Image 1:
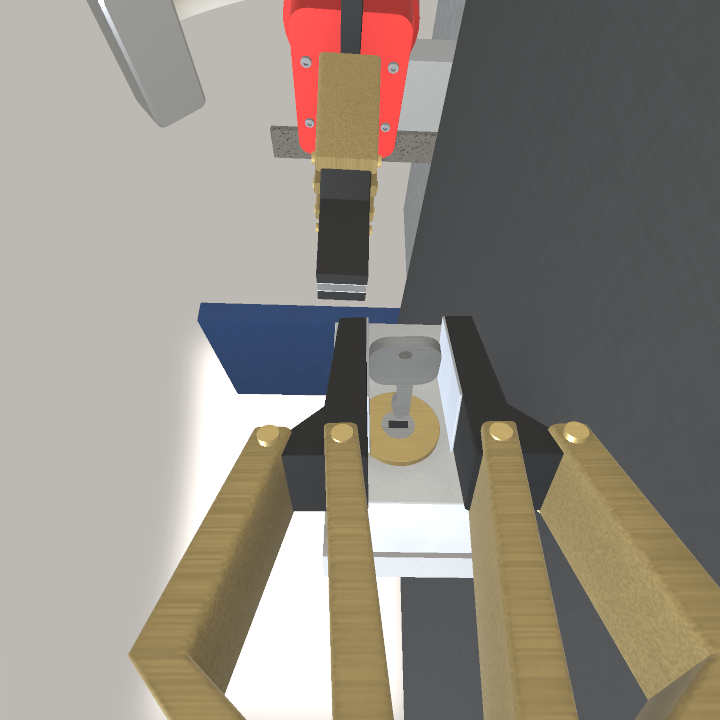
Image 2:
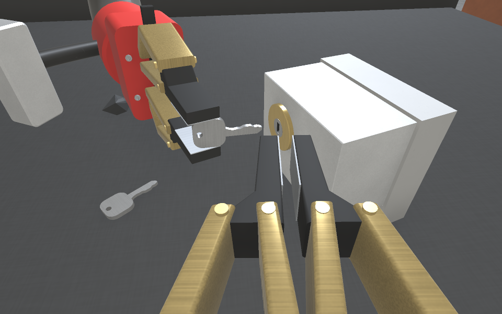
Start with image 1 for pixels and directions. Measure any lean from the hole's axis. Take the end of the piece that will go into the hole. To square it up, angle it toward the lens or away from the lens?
Toward the lens

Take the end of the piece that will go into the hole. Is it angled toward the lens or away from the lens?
Away from the lens

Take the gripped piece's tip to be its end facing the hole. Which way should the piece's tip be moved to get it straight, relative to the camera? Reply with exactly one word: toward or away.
toward

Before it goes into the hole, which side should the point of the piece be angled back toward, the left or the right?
It should be angled back toward the left.

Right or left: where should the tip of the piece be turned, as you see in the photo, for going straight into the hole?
left

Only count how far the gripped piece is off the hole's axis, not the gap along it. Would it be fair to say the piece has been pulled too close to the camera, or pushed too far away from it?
pulled

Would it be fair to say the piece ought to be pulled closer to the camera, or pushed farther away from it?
pushed
